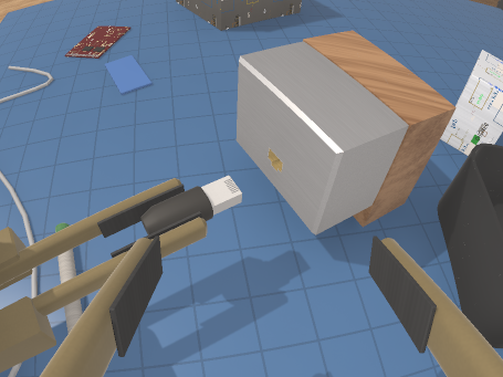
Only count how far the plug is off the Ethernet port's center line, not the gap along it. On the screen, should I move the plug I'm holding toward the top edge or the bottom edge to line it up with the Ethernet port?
top
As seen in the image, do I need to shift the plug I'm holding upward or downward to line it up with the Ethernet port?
upward
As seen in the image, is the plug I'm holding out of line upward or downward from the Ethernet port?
downward
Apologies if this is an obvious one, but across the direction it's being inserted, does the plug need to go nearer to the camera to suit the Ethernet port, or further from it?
further
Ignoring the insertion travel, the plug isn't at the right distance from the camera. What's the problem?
It's too close to the camera.
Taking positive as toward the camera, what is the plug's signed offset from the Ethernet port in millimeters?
+15.3 mm
